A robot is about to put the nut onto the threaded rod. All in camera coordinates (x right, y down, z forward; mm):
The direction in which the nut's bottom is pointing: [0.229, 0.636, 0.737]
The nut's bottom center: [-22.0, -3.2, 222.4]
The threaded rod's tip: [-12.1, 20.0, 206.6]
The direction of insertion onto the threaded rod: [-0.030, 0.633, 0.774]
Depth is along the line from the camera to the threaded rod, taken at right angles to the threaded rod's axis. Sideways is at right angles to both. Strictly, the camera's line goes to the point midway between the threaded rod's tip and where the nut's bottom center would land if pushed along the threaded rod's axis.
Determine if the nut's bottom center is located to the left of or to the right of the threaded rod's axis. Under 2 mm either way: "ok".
left
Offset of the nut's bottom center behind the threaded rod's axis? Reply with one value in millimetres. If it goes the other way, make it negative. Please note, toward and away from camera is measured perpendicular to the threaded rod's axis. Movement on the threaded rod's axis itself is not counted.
28.8
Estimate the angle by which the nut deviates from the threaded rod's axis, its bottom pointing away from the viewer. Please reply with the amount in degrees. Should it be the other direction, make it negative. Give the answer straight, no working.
-3
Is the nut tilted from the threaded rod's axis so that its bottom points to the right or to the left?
right
